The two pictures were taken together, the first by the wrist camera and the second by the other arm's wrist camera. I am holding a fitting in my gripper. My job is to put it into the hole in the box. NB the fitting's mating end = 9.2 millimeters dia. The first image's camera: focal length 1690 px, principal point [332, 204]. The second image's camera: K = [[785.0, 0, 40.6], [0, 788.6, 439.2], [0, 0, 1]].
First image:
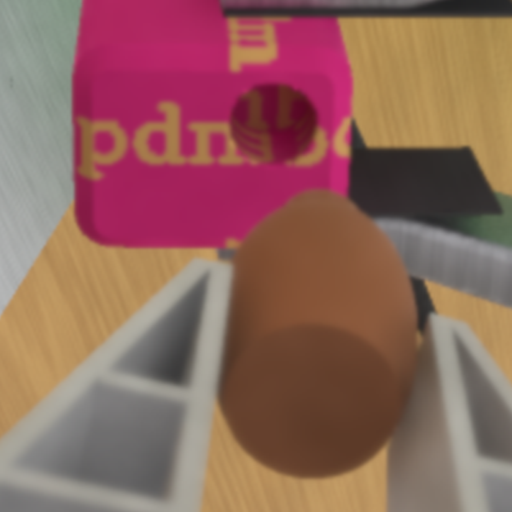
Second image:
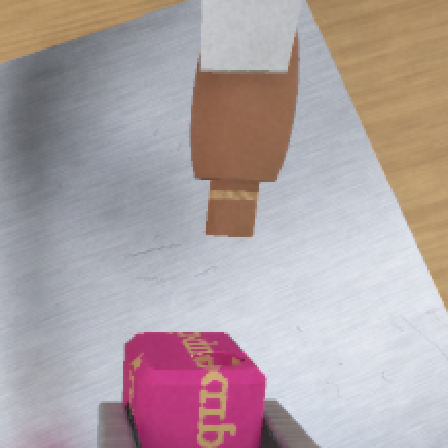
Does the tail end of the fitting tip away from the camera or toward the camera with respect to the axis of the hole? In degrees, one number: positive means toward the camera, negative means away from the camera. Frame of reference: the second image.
-6

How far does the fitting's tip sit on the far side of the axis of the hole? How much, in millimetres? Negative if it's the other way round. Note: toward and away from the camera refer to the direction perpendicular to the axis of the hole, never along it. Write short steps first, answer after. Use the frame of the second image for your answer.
The second image: tip at [228, 236], hole at [217, 358]
The first image: tip at [319, 228], hole at [272, 125]
Let g be the gap along the axis, d the offset away from the second image's camera, and s the offset to the right in the second image
s ≈ 0.2 mm
In the second image it looks 23.6 mm out along the axis: 0.96 g + 0.29 d = 23.6
In the first image it looks 3.3 mm across the axis (right is positive): -0.92 d + 0.39 s = 3.3
Solving: g = 25.6 mm, d = -3.5 mm
So: -3.5

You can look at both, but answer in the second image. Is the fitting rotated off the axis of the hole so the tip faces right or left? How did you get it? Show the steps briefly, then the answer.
Tip at [228, 236]
20 mm back along its center line: [241, 124]
If it were straight, that would be at [237, 124]
The difference has a component of 3.3 px right
At about 5.56 px/mm, that's 3.3 / 5.56 = 0.6 mm
Its tail end leans asin(0.6 / 20) = 2° that way, so its tip points left
So: left

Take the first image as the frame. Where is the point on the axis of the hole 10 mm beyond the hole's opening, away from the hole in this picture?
[277, 160]

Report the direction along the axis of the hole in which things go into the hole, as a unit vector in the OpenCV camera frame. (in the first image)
[-0.09, -0.44, 0.89]

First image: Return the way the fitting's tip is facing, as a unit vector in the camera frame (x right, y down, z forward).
[0.01, -0.39, 0.92]

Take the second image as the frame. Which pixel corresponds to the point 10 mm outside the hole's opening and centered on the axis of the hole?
[221, 311]

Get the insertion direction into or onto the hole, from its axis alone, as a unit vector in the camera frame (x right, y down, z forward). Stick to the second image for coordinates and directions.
[0.01, 0.92, 0.39]

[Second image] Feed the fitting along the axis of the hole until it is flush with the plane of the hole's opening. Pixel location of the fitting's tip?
[218, 363]

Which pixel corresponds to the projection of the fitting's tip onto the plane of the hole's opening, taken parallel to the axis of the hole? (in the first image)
[302, 130]
